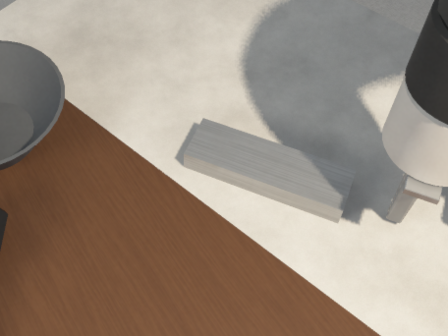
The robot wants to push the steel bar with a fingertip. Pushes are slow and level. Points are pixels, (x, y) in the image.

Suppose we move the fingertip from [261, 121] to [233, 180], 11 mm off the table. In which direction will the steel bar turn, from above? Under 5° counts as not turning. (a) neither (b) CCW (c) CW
b

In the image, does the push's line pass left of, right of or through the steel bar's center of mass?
Left of it

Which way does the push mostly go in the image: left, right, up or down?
down
